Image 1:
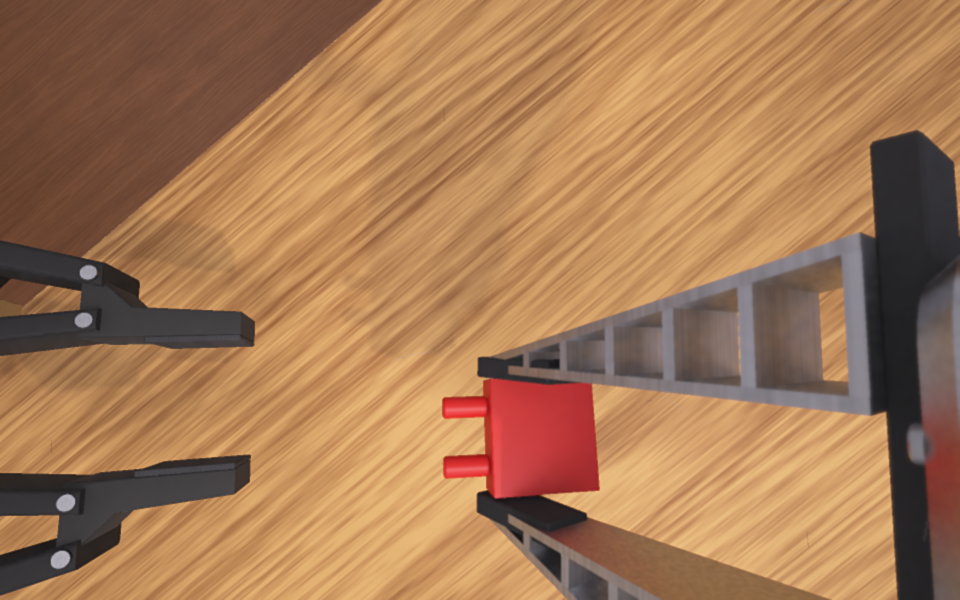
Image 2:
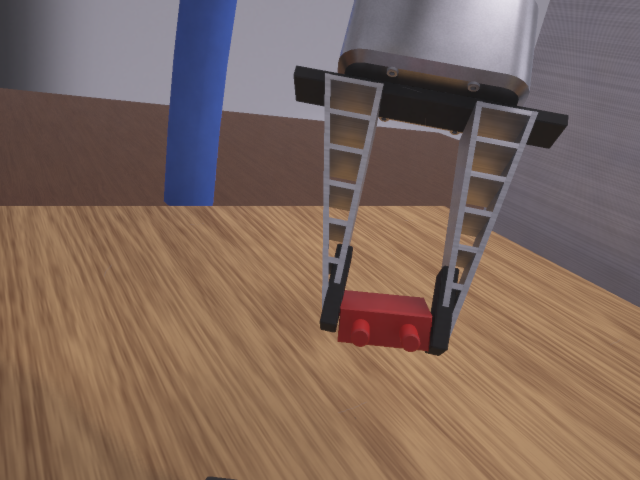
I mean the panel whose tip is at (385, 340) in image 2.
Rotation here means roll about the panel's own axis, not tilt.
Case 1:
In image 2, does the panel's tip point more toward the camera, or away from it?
toward

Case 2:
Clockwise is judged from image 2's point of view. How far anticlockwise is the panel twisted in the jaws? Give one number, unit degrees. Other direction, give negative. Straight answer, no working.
7

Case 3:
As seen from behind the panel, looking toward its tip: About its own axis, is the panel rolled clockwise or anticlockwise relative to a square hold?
clockwise
